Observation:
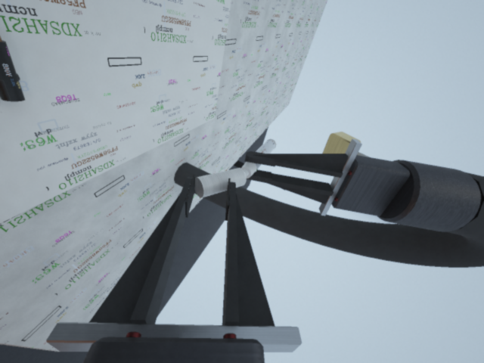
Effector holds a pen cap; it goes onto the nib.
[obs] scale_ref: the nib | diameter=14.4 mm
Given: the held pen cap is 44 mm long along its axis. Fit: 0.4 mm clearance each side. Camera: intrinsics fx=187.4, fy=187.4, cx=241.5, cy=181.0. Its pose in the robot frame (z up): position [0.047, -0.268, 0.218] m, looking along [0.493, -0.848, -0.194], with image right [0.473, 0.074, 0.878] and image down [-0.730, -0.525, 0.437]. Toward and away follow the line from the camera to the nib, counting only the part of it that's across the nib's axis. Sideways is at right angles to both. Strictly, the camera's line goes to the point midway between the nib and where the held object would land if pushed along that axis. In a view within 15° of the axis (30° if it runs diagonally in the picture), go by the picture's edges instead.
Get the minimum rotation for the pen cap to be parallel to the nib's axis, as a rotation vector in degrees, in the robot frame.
[11, 26, -1]
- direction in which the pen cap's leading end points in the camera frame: [0.77, -0.22, 0.59]

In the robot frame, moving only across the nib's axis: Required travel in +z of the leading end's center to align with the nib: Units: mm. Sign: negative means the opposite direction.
-0.8
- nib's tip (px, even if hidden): (241, 176)

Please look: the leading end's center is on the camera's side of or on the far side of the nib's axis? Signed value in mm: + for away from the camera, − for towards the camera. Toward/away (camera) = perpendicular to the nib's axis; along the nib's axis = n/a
-5.0

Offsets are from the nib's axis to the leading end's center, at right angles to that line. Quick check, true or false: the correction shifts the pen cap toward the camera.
False

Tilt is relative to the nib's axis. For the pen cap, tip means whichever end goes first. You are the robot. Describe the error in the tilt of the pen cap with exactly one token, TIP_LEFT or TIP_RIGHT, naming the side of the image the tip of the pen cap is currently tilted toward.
TIP_RIGHT
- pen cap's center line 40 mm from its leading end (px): (202, 186)
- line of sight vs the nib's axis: 36 degrees

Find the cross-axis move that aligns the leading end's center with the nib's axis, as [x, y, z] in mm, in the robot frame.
[-2.0, -4.6, -0.8]
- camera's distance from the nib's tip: 18.8 cm
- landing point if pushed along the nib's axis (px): (243, 173)

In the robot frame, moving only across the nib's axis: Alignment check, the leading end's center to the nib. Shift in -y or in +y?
-y
